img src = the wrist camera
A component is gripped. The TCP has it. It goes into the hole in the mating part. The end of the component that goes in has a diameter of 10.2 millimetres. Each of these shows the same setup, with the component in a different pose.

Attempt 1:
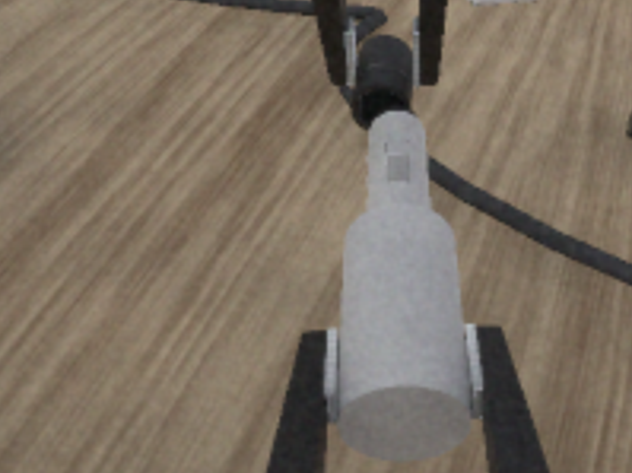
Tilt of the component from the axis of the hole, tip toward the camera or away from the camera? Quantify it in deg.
0°
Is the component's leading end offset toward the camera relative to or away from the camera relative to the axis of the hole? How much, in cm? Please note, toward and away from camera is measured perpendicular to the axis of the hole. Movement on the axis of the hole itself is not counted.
away, 0.28 cm
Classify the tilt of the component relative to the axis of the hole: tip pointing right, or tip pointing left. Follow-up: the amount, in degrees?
left, 3°
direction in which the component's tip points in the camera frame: [-0.02, -0.66, 0.75]
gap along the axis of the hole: 0.04 cm

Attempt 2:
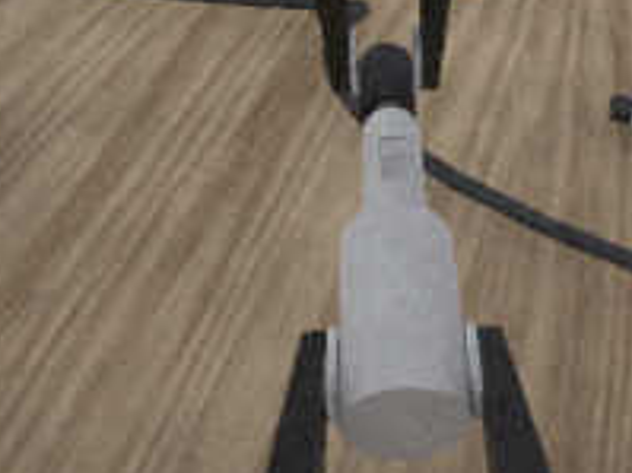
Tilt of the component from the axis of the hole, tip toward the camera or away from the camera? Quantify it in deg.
away, 2°
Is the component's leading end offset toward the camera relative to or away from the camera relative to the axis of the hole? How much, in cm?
toward, 0.47 cm
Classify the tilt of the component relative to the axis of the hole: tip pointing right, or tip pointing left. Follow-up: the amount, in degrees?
left, 1°
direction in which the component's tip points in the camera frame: [-0.04, -0.67, 0.74]
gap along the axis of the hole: 0.62 cm

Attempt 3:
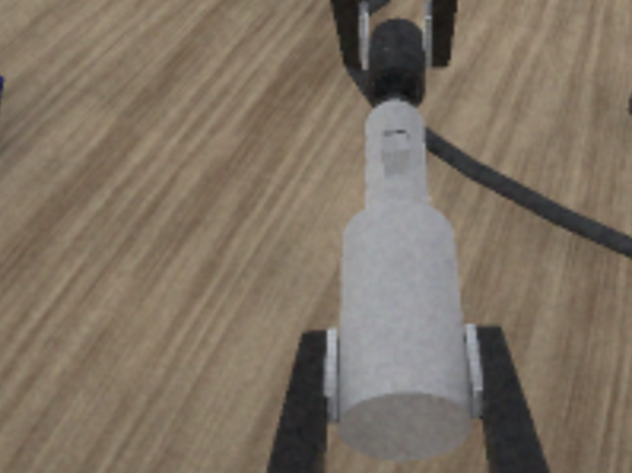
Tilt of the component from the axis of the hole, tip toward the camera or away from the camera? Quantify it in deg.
toward, 1°
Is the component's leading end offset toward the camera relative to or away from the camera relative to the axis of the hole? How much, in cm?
0.00 cm
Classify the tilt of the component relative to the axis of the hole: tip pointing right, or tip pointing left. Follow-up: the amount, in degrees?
left, 3°
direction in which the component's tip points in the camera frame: [-0.03, -0.70, 0.72]
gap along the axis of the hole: 0.73 cm

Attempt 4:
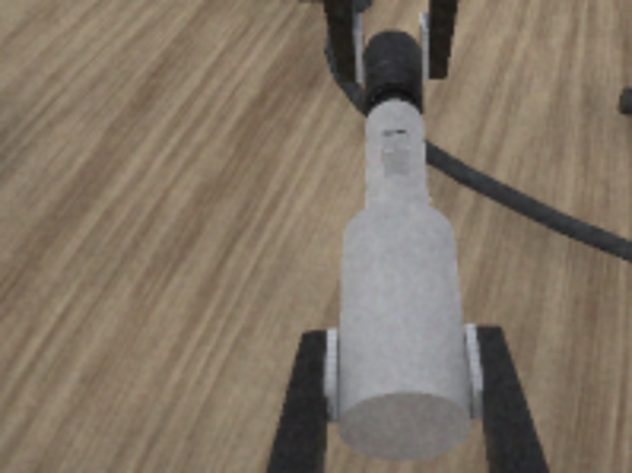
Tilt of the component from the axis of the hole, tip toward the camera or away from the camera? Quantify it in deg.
0°
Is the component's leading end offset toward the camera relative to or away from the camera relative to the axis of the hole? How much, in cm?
0.00 cm
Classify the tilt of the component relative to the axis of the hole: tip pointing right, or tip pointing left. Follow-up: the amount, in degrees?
0°
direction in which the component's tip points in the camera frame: [-0.03, -0.70, 0.72]
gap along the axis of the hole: 0.12 cm

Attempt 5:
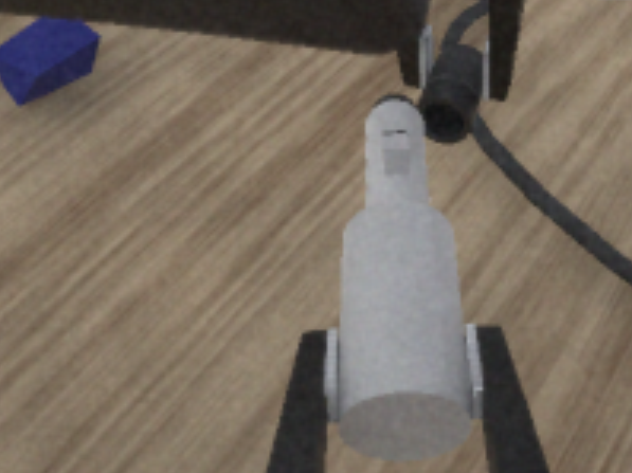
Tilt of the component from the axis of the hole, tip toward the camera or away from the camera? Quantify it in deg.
away, 7°
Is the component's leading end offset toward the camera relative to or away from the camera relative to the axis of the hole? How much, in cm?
toward, 0.28 cm
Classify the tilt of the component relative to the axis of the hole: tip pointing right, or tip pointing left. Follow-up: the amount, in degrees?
left, 16°
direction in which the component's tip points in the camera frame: [-0.03, -0.70, 0.72]
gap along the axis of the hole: 0.61 cm

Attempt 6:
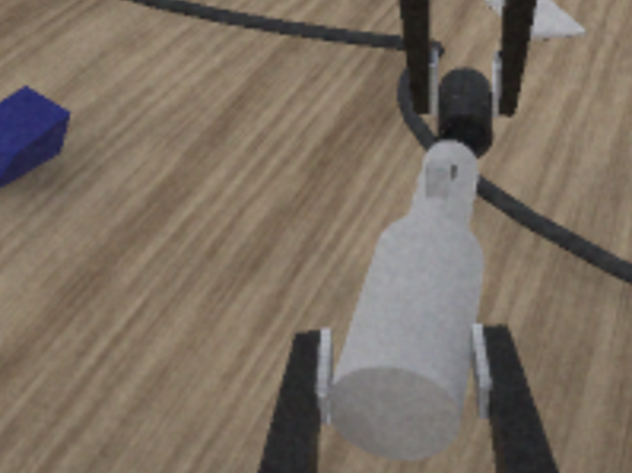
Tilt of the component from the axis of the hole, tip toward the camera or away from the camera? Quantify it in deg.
away, 6°
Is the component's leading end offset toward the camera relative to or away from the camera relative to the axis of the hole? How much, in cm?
away, 0.01 cm
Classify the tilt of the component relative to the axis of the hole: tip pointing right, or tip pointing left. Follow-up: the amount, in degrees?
right, 6°
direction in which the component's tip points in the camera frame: [0.16, -0.54, 0.83]
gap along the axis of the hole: 0.77 cm

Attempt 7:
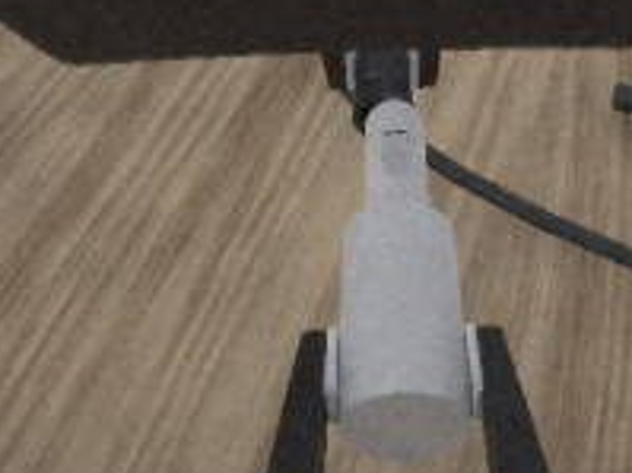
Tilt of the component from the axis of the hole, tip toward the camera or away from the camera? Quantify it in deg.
away, 3°
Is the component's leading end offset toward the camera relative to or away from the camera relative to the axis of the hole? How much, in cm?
toward, 0.31 cm
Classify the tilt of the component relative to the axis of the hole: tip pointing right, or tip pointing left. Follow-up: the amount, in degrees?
0°
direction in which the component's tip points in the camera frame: [-0.03, -0.70, 0.72]
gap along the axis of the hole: 0.09 cm

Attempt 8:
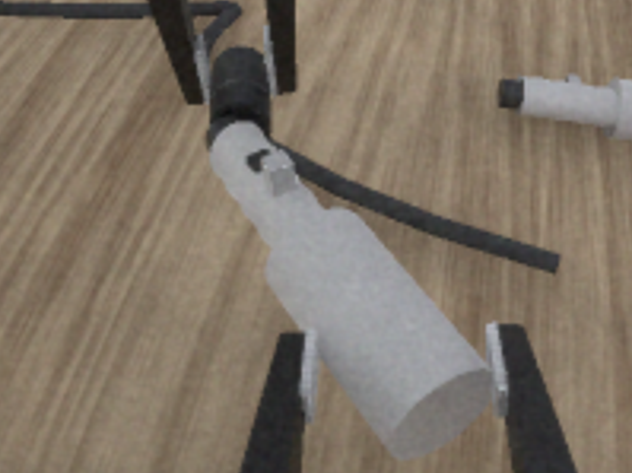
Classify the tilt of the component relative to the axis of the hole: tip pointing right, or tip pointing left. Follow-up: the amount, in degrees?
left, 25°
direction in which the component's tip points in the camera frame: [-0.55, -0.60, 0.57]
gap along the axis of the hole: 0.22 cm
